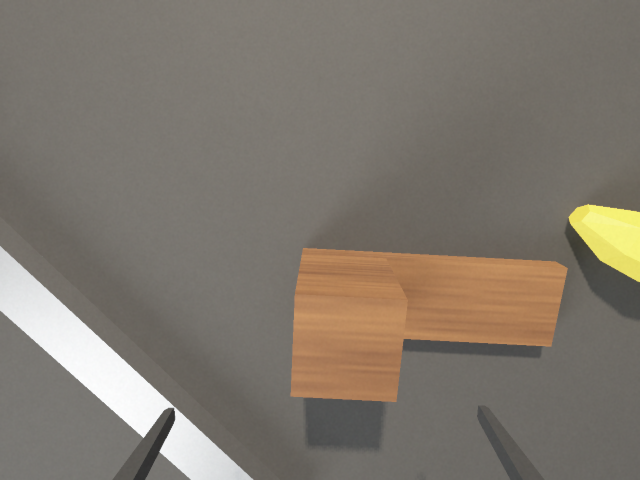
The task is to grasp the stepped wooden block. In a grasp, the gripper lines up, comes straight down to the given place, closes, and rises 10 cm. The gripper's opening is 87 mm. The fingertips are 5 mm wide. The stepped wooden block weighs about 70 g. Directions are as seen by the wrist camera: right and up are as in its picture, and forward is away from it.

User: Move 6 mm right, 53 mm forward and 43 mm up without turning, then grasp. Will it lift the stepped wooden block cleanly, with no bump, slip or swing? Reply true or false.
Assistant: false

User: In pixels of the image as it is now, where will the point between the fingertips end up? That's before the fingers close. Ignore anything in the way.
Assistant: (338, 255)

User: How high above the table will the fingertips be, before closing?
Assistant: 21 mm

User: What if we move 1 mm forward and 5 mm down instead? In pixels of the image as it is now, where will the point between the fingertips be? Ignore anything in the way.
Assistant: (325, 429)

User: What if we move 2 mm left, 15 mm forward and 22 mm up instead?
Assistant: (319, 323)

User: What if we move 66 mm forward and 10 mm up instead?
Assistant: (323, 327)
